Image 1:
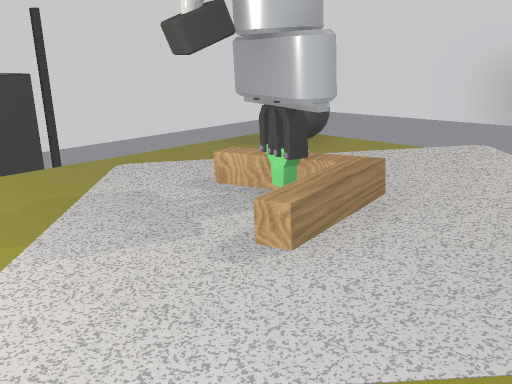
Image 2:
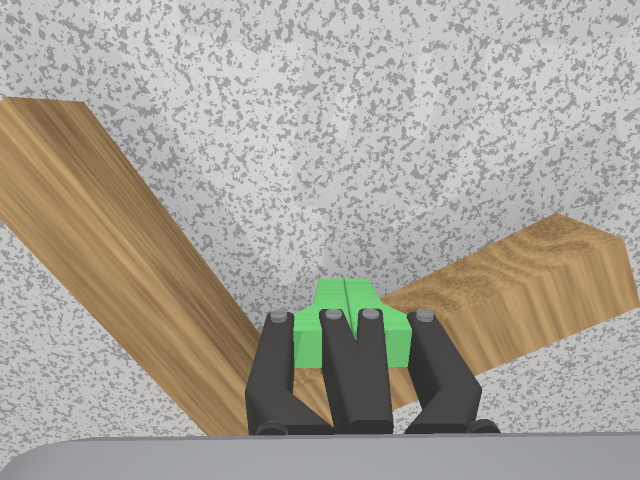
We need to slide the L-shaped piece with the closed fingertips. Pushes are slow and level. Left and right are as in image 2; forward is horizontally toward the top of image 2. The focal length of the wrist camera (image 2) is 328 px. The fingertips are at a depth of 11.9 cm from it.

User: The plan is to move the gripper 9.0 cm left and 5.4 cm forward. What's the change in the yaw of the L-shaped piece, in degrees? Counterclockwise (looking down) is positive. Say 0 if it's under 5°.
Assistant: 11

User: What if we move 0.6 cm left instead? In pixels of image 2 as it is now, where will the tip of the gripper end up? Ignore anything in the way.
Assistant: [325, 293]

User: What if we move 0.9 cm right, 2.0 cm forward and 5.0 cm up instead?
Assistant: [411, 333]
